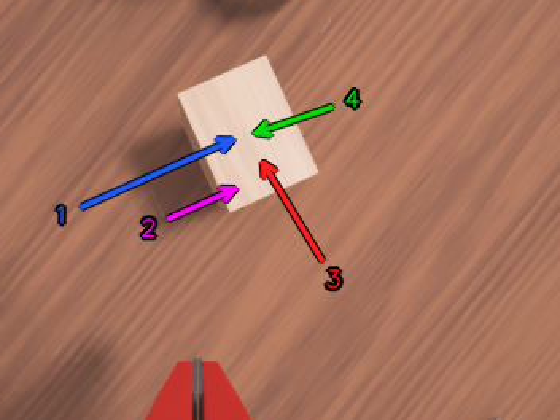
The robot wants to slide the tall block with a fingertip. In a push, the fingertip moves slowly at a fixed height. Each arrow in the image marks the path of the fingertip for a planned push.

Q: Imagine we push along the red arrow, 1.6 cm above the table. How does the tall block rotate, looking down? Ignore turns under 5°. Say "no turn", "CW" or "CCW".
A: CCW
